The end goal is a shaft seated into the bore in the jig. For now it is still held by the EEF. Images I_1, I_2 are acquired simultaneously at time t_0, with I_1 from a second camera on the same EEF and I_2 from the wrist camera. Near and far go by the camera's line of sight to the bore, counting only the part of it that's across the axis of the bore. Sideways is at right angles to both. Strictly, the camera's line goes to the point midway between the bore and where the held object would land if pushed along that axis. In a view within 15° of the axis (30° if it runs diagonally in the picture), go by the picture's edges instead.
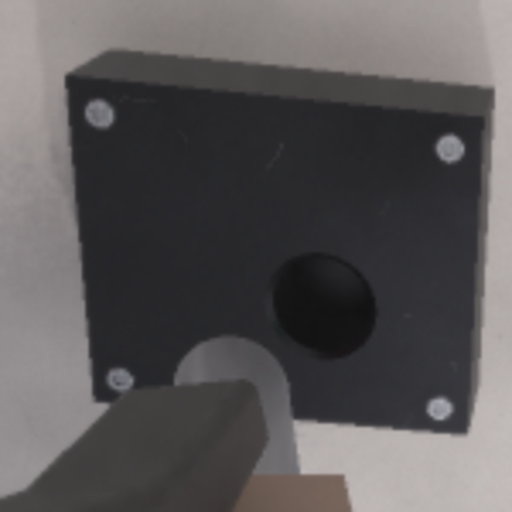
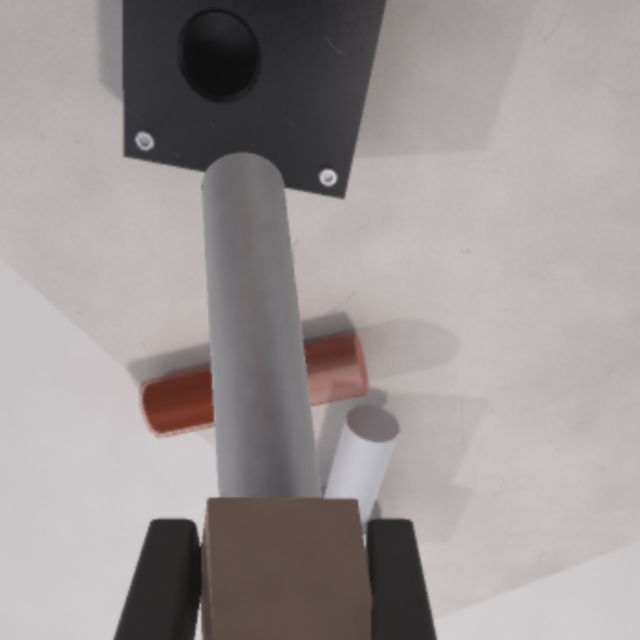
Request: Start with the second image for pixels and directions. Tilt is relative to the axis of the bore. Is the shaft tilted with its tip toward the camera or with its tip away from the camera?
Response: It's tilted 12° with its tip toward the camera.
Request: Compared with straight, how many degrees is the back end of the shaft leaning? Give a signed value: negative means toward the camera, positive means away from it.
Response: +12°
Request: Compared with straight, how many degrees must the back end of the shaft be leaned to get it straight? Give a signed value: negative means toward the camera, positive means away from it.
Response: -12°
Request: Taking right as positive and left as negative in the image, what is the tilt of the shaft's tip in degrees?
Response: -10°
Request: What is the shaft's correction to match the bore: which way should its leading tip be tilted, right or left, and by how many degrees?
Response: Right, 10 degrees
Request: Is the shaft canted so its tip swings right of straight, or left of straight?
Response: Left
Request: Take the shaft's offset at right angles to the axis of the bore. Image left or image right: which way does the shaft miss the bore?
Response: Image right
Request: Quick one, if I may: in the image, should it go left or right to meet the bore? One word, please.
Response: left
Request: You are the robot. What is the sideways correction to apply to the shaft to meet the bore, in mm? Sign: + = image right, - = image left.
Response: -9.7 mm
